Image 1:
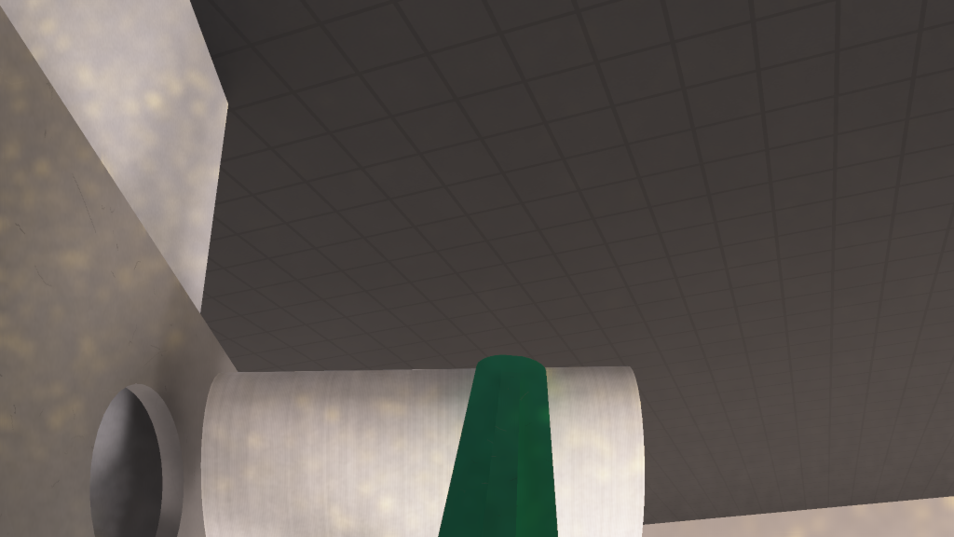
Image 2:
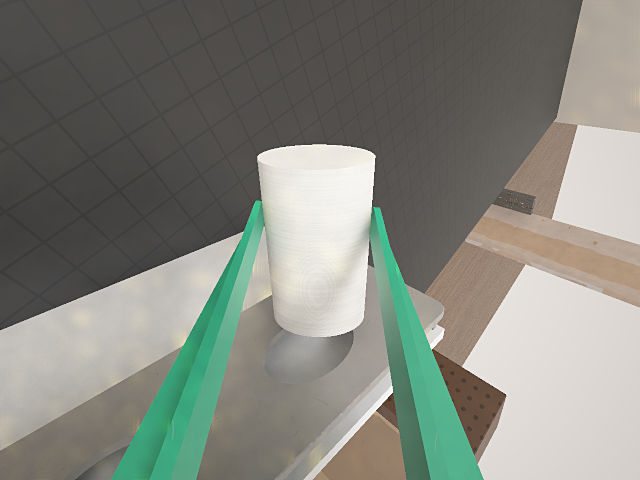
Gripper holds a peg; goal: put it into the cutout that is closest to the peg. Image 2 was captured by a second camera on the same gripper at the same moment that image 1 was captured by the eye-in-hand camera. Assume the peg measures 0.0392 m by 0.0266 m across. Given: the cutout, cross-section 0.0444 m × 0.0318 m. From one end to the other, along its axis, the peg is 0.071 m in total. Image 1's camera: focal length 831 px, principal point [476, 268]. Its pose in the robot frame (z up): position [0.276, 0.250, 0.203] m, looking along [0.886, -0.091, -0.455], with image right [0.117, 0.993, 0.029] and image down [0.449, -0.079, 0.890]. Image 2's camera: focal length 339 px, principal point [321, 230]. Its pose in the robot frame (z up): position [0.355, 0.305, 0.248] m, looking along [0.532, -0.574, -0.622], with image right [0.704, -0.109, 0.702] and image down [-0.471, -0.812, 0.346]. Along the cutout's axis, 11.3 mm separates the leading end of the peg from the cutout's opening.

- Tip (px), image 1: [225, 479]
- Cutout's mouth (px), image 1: [143, 485]
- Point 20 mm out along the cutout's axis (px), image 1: [265, 482]
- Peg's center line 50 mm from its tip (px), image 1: [509, 474]
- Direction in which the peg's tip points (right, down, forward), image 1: [-1.00, 0.01, -0.02]
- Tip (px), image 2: [319, 313]
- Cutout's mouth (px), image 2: [310, 345]
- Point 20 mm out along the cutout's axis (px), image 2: [309, 310]
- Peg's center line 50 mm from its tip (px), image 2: [317, 212]
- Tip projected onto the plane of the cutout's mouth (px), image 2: [319, 332]
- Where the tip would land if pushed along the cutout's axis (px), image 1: [160, 480]
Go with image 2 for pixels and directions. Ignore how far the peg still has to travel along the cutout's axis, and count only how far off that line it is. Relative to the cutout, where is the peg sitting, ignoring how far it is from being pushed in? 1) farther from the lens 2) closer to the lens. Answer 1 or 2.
1
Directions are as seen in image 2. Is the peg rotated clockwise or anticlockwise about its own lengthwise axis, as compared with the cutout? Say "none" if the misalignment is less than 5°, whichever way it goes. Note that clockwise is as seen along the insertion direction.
Clockwise
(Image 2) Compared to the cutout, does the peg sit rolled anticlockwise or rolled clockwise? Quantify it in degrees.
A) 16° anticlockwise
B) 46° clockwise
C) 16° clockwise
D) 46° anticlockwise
B
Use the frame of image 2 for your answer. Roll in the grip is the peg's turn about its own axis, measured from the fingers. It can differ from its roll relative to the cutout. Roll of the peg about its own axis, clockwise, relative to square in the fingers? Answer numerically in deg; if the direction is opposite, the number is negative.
0
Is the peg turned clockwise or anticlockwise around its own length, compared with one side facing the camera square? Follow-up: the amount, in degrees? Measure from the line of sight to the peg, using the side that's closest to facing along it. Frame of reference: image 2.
Clockwise, 2°
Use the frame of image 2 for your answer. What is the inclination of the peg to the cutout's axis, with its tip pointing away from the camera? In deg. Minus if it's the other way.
+1
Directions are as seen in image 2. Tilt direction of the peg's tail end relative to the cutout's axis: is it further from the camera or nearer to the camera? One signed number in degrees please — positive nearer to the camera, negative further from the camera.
+1
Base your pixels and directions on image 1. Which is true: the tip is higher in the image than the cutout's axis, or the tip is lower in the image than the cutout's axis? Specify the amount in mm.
Higher, 1 mm
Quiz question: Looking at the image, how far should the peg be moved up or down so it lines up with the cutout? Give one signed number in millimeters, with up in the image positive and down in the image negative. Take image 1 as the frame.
-1 mm
